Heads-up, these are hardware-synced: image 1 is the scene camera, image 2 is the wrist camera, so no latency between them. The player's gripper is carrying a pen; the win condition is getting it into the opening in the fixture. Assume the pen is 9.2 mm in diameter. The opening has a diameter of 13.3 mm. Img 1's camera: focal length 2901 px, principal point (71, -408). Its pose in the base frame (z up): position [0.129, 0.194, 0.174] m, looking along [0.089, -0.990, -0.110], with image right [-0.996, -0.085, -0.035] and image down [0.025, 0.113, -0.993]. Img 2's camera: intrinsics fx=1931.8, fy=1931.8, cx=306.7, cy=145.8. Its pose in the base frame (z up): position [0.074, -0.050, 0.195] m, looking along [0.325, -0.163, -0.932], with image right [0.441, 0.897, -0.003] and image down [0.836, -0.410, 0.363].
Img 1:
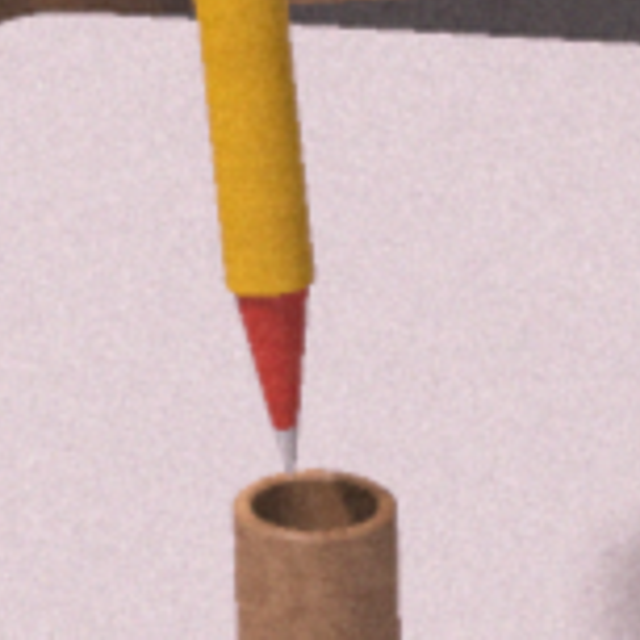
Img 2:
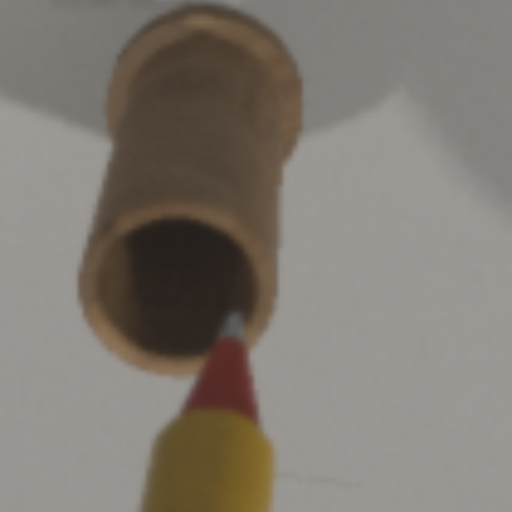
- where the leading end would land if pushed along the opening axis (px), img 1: (291, 520)
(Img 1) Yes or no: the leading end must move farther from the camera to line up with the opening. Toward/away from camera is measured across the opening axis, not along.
yes
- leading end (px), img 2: (235, 317)
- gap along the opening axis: 4.9 mm
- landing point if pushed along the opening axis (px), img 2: (237, 291)
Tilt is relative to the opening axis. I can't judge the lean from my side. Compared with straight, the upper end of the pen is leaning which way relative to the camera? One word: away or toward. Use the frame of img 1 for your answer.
away
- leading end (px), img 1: (290, 473)
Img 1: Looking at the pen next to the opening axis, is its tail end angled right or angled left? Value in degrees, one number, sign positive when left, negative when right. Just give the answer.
4
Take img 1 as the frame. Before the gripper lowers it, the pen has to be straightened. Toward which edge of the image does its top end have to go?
Right
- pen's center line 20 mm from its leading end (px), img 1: (269, 276)
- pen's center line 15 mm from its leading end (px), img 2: (218, 425)
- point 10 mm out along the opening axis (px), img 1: (312, 407)
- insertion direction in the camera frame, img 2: [0.00, -0.36, 0.93]
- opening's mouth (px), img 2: (177, 290)
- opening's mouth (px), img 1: (314, 501)
